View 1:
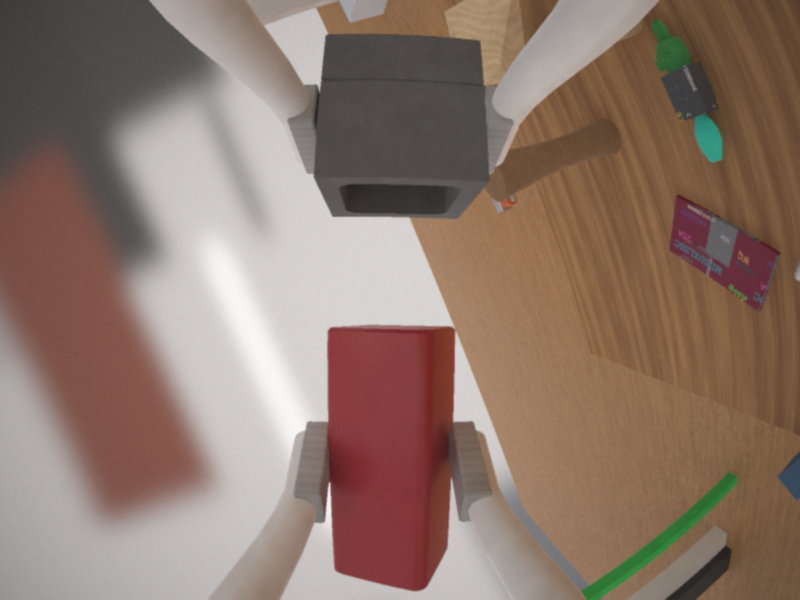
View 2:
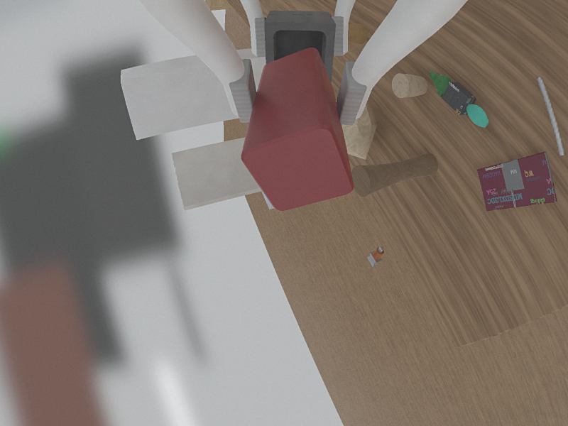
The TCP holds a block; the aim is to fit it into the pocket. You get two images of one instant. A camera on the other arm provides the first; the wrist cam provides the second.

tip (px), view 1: (394, 326)
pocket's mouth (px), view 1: (398, 200)
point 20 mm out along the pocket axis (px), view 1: (397, 286)
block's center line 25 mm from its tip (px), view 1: (394, 431)
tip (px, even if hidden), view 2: (299, 79)
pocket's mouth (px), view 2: (299, 54)
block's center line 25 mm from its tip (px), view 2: (299, 106)
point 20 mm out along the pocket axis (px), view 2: (299, 67)
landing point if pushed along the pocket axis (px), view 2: (298, 57)
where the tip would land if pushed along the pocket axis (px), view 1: (396, 203)

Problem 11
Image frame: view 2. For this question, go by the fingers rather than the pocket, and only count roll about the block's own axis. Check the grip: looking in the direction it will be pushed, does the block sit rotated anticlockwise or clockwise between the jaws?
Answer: It sits rotated anticlockwise between the jaws.

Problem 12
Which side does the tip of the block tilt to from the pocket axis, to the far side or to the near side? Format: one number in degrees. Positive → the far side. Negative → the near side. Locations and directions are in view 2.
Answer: 0

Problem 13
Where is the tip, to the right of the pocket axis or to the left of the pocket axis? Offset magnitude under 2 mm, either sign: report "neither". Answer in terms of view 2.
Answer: neither

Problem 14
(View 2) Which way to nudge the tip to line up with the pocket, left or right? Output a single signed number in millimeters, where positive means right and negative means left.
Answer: 1

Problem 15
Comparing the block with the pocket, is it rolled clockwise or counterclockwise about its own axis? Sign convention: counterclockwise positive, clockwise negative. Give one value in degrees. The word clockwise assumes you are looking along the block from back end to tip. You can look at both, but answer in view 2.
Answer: 23

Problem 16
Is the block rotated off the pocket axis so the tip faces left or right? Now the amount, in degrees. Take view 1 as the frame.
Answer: 0°
